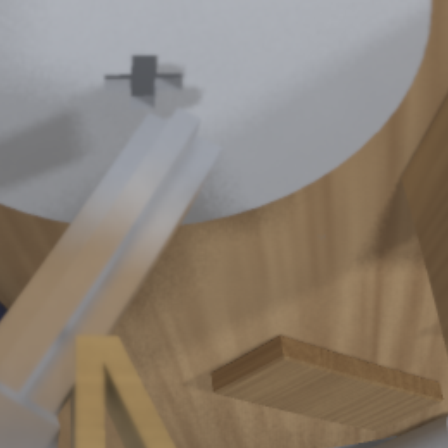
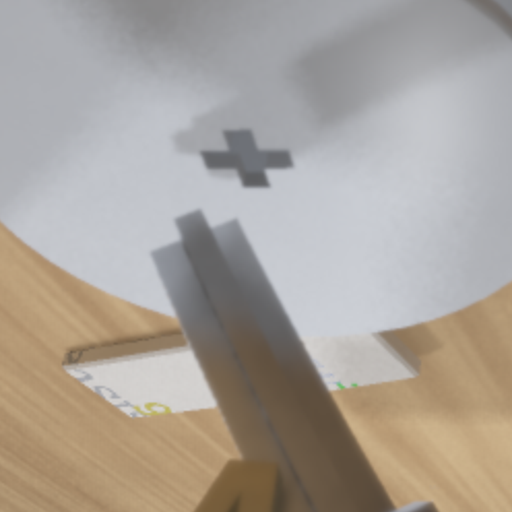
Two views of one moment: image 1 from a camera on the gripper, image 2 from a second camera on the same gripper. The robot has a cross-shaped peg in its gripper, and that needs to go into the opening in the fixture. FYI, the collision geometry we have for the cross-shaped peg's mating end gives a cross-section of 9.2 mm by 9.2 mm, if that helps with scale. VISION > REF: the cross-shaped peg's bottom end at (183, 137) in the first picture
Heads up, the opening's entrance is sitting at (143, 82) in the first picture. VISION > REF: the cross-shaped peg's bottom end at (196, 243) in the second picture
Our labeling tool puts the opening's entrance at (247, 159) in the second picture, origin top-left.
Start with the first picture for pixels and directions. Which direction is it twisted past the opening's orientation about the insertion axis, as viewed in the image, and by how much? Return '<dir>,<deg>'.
clockwise,5
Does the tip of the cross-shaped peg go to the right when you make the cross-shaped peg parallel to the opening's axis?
No
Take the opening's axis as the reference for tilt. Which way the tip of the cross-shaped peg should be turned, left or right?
It should be turned to the left.
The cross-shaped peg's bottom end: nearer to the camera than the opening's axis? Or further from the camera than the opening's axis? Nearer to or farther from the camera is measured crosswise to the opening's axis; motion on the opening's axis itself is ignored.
Nearer
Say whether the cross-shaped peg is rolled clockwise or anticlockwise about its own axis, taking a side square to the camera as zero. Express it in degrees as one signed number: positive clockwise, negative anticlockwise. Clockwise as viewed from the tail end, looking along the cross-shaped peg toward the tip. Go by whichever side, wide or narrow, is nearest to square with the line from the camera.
-11
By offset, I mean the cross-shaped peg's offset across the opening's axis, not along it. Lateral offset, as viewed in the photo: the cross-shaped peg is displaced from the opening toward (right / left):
Right
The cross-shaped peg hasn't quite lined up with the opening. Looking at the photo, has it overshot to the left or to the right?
It has overshot to the right.
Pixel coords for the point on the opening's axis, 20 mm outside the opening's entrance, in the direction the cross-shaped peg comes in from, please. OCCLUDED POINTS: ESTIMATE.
(153, 220)
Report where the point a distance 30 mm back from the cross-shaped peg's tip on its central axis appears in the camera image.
(41, 350)
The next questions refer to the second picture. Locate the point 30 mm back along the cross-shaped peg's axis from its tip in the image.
(321, 494)
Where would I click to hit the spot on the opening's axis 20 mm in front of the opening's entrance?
(214, 330)
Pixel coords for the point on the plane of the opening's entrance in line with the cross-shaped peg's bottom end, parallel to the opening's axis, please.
(212, 167)
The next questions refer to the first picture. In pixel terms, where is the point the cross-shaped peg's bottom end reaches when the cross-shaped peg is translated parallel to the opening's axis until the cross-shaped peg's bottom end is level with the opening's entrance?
(176, 75)
